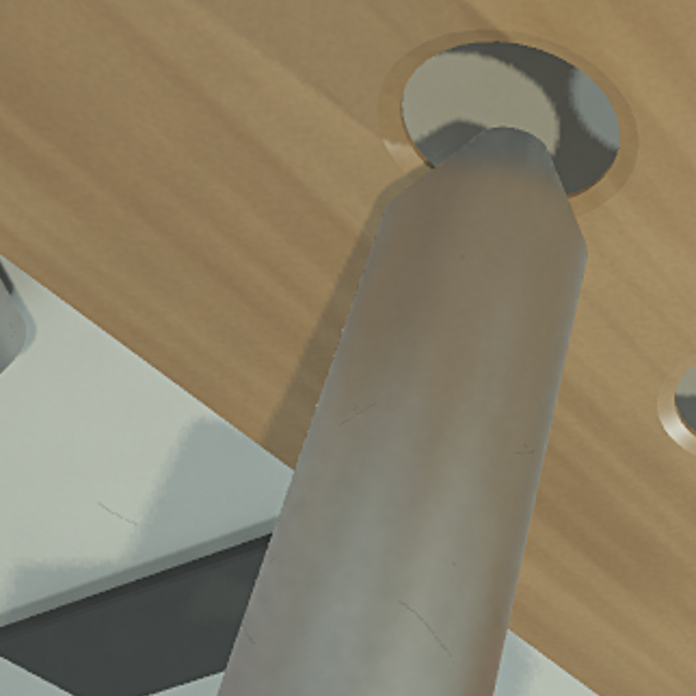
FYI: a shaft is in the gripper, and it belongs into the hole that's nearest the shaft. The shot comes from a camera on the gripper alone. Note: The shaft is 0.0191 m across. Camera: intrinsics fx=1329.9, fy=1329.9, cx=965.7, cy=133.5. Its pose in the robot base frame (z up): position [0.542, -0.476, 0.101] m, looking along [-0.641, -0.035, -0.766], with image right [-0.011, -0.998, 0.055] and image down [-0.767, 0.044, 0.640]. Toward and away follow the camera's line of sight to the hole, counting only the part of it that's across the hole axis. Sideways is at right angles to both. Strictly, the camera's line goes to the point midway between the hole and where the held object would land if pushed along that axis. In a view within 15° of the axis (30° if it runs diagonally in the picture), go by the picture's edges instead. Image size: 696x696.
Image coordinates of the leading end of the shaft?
(511, 150)
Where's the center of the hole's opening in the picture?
(510, 132)
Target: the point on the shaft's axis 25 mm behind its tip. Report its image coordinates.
(452, 365)
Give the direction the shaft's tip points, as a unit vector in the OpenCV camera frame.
[-0.01, -0.76, 0.65]
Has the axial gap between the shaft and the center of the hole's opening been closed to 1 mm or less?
Yes
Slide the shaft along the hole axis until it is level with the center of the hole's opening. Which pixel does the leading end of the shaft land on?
(513, 145)
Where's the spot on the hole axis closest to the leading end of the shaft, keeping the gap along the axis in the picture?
(508, 137)
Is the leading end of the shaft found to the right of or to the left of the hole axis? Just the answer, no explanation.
Right
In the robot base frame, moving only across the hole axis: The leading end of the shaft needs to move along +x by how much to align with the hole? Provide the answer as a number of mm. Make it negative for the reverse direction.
+2
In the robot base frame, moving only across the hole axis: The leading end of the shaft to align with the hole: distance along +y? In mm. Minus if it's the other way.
0
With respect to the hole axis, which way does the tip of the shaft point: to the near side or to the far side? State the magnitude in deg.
10.0 degrees to the near side
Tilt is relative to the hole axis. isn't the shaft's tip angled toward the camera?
yes
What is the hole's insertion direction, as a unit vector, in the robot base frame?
[0.00, 0.00, -1.00]
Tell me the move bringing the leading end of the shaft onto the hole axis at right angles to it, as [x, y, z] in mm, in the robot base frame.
[1.7, -0.1, 0.0]
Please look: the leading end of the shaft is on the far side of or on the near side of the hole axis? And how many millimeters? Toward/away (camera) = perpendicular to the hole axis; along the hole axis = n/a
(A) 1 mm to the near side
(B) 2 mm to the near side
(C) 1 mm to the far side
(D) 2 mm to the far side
D
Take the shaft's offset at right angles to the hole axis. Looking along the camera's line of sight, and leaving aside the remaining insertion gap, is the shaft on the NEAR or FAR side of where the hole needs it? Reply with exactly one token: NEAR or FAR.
FAR
